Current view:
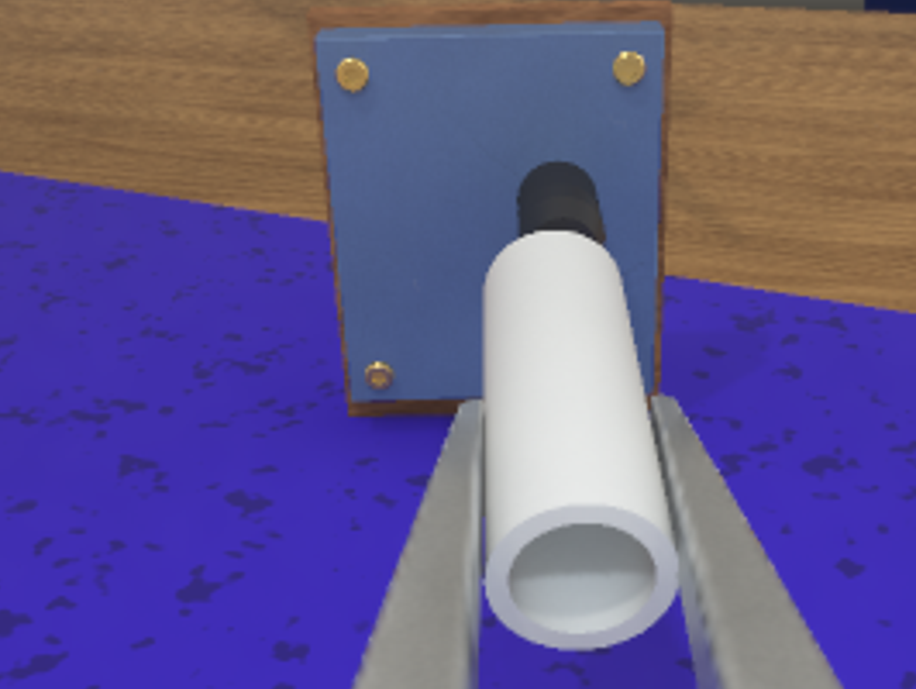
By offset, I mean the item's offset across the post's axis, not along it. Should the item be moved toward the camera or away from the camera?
away from the camera
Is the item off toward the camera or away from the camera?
toward the camera
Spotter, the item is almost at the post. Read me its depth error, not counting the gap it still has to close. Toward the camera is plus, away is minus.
+2 mm
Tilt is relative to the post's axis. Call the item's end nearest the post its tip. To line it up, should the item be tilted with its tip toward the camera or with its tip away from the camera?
Tilt it 6.6° with its tip away from the camera.
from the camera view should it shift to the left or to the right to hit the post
to the right
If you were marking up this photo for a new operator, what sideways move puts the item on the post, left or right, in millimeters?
Right, 2 mm
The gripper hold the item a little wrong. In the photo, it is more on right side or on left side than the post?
Left side
